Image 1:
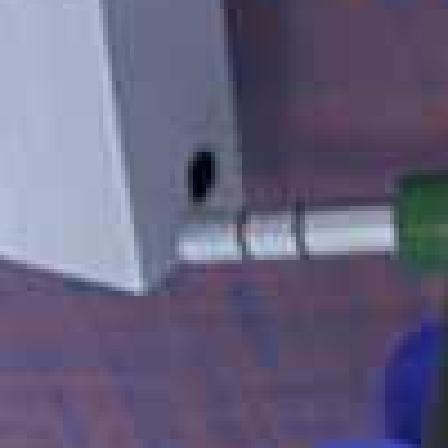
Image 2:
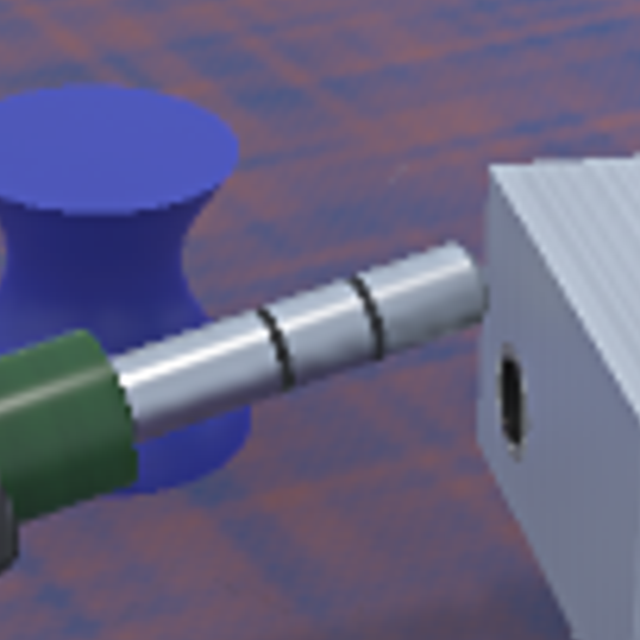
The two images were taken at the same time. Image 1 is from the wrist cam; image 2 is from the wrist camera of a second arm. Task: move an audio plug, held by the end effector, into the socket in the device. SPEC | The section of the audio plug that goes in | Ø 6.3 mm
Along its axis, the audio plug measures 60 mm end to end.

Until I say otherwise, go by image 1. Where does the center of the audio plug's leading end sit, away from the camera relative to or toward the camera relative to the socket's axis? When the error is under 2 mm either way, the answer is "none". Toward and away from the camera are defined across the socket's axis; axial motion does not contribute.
Toward
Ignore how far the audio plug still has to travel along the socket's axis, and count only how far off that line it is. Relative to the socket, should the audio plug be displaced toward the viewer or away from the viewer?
Away from the viewer
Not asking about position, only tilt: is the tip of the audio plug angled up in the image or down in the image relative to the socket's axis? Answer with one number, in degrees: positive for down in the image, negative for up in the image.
15
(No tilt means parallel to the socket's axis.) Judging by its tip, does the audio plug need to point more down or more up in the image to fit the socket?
up
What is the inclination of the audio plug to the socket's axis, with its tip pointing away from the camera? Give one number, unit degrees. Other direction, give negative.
-2
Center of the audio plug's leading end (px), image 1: [184, 239]
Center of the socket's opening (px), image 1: [202, 175]
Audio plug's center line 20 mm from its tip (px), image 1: [332, 229]
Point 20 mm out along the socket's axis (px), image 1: [340, 203]
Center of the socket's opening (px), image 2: [512, 401]
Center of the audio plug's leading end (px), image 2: [476, 280]
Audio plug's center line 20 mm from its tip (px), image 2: [232, 364]
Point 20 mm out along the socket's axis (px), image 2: [249, 420]
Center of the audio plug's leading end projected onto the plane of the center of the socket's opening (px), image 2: [499, 278]
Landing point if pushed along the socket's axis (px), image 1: [173, 236]
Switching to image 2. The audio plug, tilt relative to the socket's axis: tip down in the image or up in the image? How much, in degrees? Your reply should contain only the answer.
14° up
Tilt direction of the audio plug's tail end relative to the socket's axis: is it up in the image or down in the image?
Down
